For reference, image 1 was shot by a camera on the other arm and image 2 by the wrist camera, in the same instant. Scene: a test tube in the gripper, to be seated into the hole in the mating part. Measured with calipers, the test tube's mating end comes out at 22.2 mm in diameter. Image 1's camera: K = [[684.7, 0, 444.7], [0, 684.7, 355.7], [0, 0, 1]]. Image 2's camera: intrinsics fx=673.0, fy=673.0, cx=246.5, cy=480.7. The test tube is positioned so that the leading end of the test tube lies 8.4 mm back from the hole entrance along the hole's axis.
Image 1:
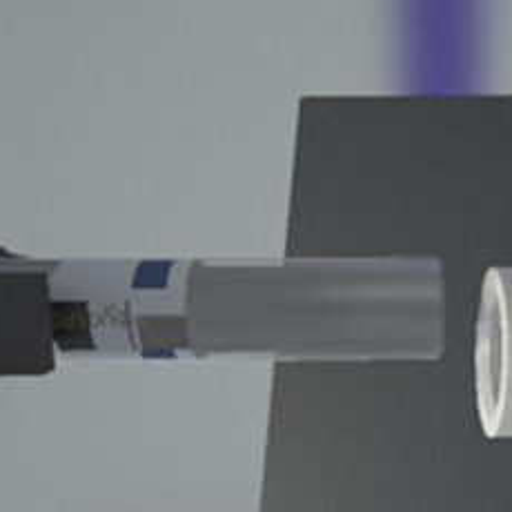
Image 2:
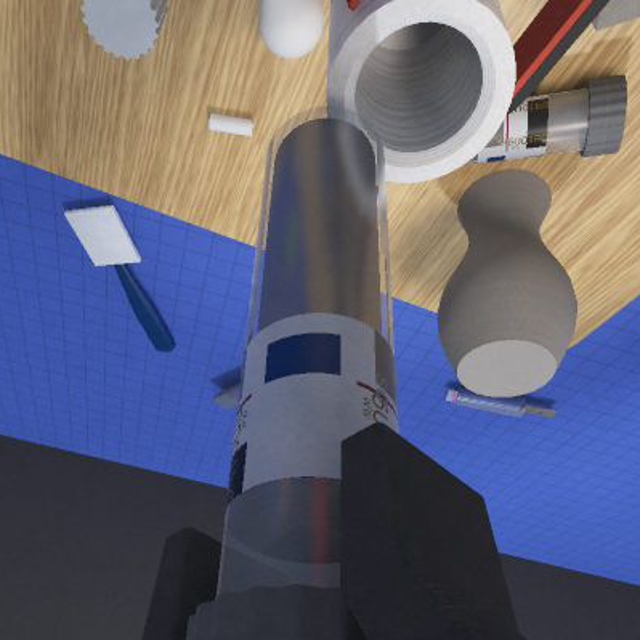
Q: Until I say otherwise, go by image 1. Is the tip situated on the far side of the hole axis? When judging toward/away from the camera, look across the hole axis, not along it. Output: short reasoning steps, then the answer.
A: Image 1: tip at (440, 307), hole at (490, 352)
Image 2: tip at (324, 162), hole at (418, 97)
Let g be the gap along the axis, d the offset away from image 1's camera, and s the offset downward in image 1
s ≈ -9.3 mm
In image 1 it looks 11.0 mm out along the axis: 0.98 g + 0.18 d + 0.01 s = 11.0
In image 2 it looks -18.1 mm across the axis (right is positive): -0.77 d + 0.64 s = -18.1
Solving: g = 8.4 mm, d = 15.8 mm
=> Yes
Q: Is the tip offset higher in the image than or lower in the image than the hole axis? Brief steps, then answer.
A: Tip at (440, 307), hole at (490, 352)
Gap along the axis ≈ 8.4 mm
Pushed straight in, it lands at (478, 308)
Its miss has a component of 43.6 px up in the image
Scale that way ≈ 4.7 px/mm
Offset = 43.6 / 4.7 = 9.3 mm
=> Higher
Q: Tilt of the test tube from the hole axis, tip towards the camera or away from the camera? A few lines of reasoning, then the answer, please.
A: If it were straight, the test tube would be seen about 84° from end-on
It's seen about 86° from end-on
Its rear end leans 86 - 84 = 2° away from the camera, so its tip points towards the camera
=> Towards
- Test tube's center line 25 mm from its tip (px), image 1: (327, 308)
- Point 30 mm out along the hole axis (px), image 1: (339, 351)
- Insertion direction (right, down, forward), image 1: [0.99, 0.01, 0.11]
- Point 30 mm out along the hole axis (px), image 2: (428, 190)
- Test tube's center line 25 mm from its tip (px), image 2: (321, 249)
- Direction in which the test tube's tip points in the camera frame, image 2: [0.08, -0.84, 0.54]
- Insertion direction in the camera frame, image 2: [0.09, -0.82, 0.57]
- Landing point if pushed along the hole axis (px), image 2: (325, 138)
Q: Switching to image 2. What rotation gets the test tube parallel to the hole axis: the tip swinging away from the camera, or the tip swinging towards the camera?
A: Away
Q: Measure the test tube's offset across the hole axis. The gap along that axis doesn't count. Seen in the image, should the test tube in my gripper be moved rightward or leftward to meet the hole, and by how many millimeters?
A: Rightward, 17.5 mm
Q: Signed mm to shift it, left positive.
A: -17.5 mm
